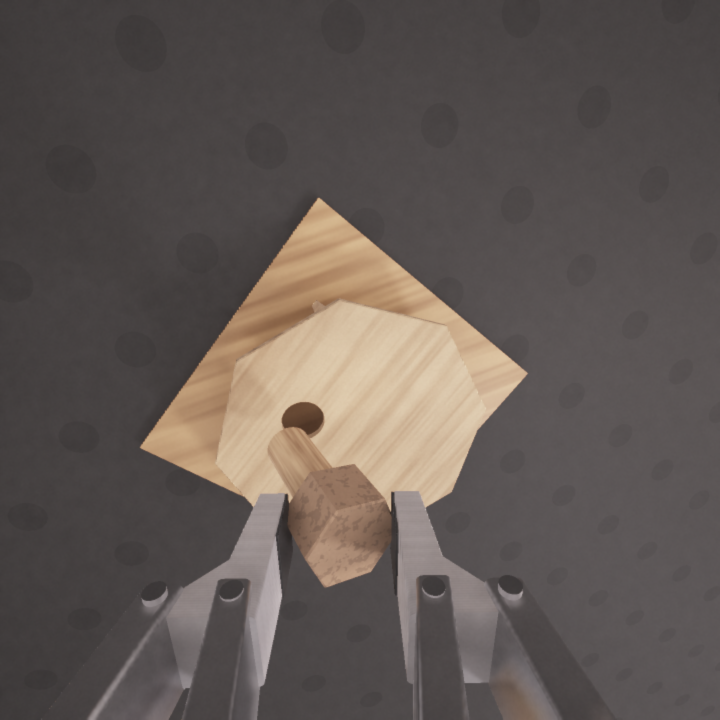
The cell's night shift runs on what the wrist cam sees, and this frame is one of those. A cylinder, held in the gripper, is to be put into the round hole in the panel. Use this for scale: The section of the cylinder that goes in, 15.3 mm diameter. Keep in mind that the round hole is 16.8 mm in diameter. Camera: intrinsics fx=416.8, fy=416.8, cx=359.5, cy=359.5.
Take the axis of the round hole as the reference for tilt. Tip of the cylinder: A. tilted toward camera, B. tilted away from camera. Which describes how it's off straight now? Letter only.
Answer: A
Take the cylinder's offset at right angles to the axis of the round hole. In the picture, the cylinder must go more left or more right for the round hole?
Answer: More right
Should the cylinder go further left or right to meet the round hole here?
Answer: right
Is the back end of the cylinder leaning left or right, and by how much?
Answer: Right, 17.8°
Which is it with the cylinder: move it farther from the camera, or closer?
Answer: Move it closer to the camera, 1.3 mm.
